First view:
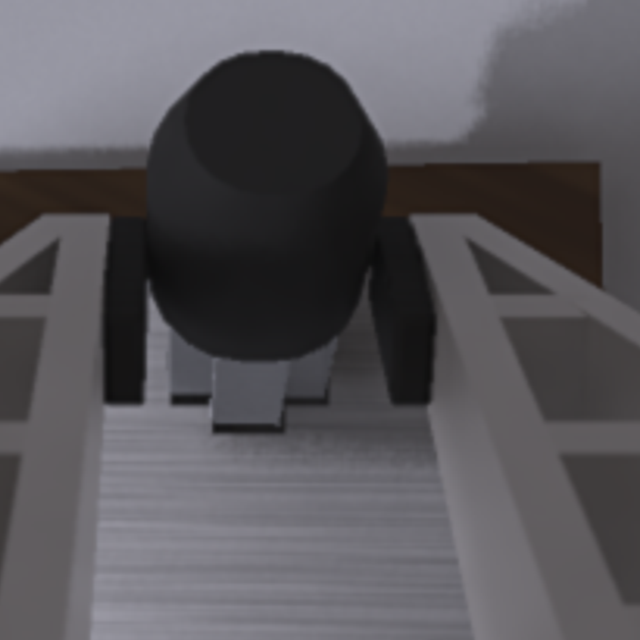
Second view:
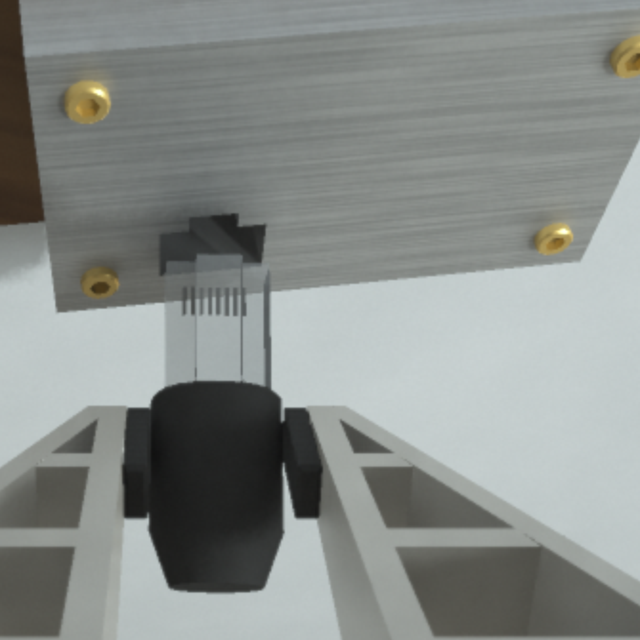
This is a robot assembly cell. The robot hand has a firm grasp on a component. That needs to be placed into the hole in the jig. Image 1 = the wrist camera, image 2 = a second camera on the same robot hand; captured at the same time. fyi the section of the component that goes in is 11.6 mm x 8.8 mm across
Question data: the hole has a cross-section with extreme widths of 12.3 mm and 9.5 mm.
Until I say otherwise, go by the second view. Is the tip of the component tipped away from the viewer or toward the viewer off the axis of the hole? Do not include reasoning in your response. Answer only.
toward
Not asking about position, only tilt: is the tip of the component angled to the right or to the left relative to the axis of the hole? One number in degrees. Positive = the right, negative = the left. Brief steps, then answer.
Tip at [216, 272]
30 mm back along its center line: [216, 530]
If it were straight, that would be at [262, 499]
The difference has a component of 53.2 px to the left
At about 9.63 px/mm, that's 53.2 / 9.63 = 5.5 mm
Its rear end leans asin(5.5 / 30) = 11° that way, so its tip points to the right
Answer: +11
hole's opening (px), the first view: [248, 357]
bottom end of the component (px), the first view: [245, 354]
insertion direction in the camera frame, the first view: [0.13, 0.13, 0.98]
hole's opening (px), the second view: [212, 250]
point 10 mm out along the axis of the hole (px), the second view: [225, 317]
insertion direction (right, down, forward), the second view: [-0.13, -0.83, 0.54]
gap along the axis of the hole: 3.4 mm
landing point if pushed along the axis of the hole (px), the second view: [211, 250]
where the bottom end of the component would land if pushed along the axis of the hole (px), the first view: [249, 357]
